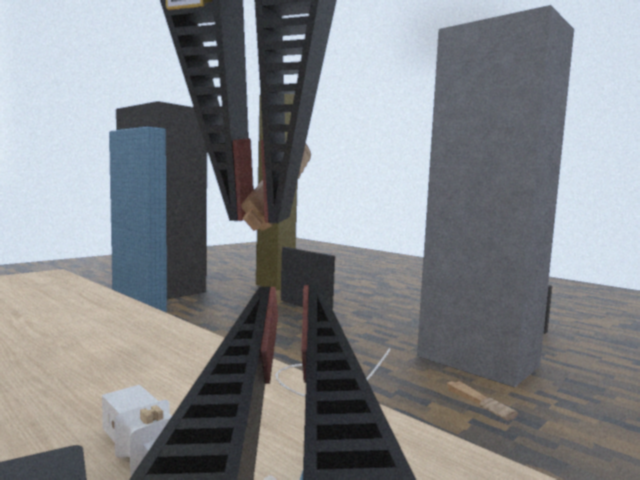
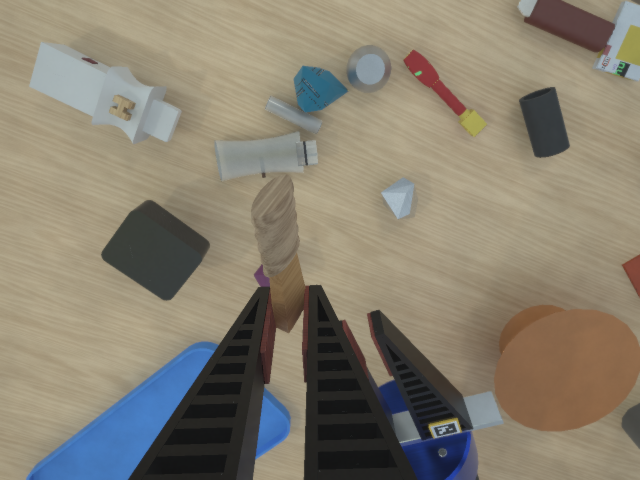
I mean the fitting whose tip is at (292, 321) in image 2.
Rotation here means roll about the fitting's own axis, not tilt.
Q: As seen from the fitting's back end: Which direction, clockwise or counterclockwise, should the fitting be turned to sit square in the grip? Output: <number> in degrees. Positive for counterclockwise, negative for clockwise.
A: +29

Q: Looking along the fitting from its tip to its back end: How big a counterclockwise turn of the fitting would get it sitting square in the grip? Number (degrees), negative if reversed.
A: -29

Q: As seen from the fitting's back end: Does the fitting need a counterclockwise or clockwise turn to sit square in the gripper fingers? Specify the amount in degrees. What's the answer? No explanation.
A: Counterclockwise, 29 degrees
